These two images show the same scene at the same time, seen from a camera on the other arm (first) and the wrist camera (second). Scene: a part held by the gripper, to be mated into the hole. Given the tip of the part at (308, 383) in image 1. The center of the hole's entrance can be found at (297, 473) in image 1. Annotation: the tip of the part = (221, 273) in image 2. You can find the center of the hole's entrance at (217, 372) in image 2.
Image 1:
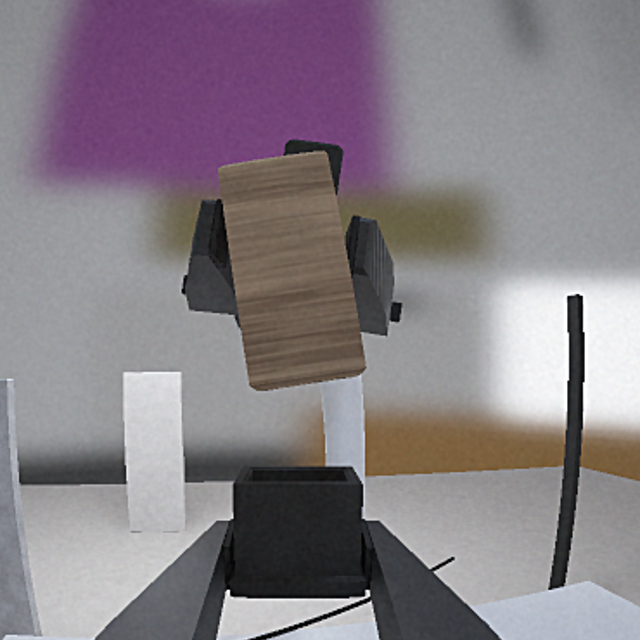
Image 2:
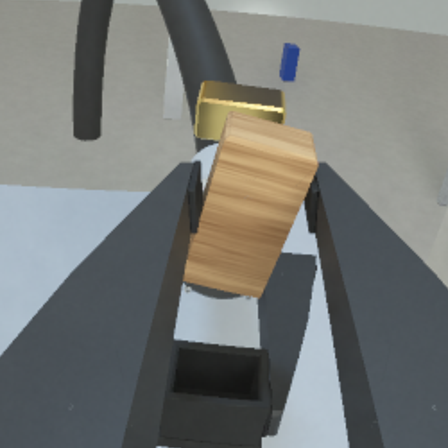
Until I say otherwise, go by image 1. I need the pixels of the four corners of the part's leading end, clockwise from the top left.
(256, 390), (361, 374), (353, 377), (261, 391)
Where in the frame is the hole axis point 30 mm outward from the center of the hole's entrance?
(297, 367)
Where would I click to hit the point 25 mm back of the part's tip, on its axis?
(291, 279)
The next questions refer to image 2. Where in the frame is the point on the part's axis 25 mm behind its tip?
(242, 216)
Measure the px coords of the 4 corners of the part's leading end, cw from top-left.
(189, 250), (255, 266), (255, 297), (184, 281)
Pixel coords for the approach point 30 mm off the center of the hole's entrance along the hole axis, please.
(227, 311)
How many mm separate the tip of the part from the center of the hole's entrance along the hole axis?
26 mm
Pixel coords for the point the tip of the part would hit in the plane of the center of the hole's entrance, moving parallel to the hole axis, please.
(214, 325)
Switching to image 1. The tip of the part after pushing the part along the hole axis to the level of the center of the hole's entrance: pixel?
(307, 491)
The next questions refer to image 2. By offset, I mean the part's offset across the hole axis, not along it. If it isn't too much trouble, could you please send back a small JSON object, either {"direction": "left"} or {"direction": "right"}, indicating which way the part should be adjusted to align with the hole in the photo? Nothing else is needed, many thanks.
{"direction": "right"}
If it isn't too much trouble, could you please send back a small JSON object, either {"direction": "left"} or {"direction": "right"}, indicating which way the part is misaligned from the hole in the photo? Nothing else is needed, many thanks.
{"direction": "left"}
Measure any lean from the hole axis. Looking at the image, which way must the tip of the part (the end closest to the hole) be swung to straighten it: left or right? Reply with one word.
right
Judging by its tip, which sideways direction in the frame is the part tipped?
Left
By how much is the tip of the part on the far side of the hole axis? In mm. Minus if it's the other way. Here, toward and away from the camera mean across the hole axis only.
21
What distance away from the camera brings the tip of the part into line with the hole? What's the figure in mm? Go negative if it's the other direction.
-21
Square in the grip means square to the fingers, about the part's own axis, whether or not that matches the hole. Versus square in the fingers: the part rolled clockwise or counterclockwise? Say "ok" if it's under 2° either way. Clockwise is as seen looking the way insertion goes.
ok
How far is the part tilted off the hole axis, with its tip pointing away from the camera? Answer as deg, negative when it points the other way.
2
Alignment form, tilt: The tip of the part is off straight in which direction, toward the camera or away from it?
The tip is off straight by 2° away from the camera.
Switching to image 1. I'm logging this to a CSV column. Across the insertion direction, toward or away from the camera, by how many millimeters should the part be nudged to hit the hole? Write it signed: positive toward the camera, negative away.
-21
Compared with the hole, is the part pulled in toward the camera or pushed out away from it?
Pulled in
